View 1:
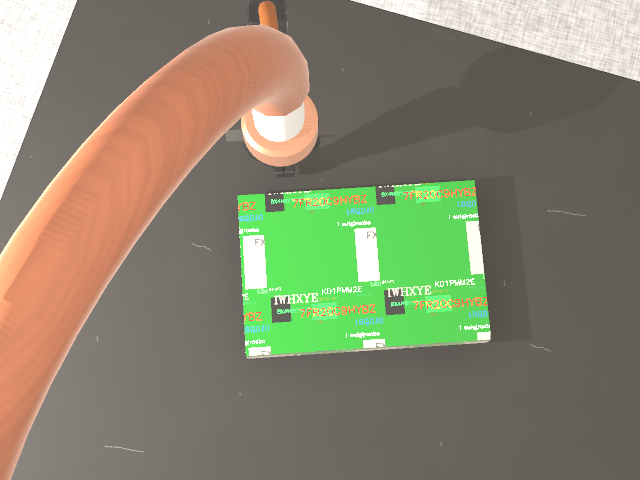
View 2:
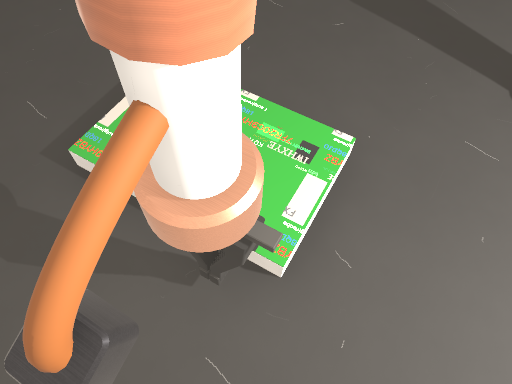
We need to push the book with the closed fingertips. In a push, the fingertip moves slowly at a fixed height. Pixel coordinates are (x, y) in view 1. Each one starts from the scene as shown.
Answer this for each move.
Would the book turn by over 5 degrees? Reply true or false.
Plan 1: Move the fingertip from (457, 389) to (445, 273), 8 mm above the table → true
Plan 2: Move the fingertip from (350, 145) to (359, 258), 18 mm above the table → false
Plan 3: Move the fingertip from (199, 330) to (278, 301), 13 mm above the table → false
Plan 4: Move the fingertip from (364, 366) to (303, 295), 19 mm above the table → true
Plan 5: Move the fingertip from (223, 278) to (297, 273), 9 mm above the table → false
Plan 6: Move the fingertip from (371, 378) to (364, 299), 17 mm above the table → false
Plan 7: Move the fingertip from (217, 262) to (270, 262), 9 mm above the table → false
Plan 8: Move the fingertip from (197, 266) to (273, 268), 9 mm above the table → false
